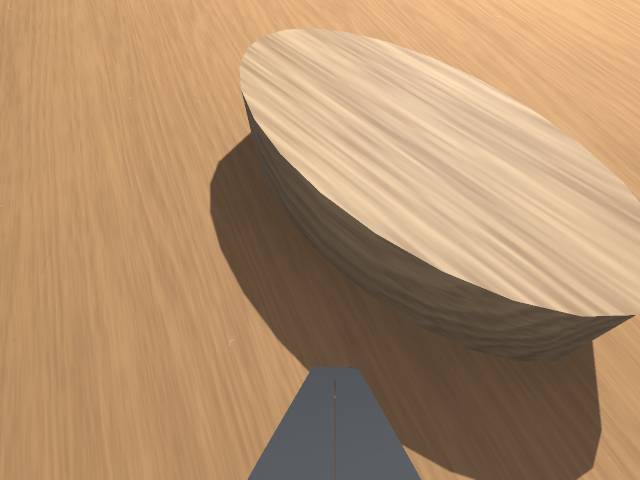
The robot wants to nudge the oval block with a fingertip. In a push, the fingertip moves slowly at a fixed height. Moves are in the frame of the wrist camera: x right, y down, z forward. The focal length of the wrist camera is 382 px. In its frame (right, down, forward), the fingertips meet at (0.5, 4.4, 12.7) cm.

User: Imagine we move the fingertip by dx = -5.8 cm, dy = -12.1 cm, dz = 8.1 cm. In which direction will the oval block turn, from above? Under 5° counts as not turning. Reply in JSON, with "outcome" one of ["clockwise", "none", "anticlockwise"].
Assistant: {"outcome": "none"}

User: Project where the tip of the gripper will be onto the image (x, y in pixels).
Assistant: (223, 99)
